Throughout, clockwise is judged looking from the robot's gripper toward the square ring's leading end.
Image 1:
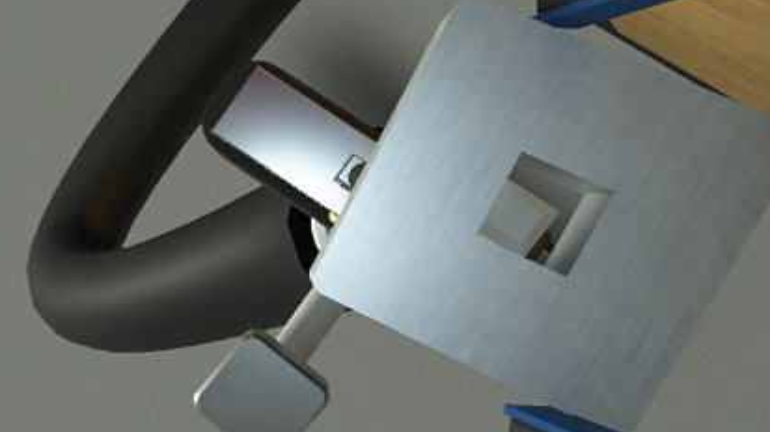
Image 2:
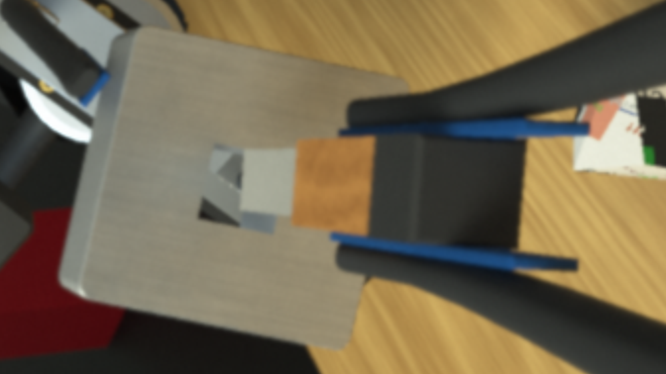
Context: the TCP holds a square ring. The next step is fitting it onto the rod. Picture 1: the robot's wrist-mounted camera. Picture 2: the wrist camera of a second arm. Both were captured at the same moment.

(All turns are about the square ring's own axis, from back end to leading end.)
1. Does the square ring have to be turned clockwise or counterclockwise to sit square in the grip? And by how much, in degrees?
Counterclockwise, 24°

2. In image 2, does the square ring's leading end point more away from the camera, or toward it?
Toward
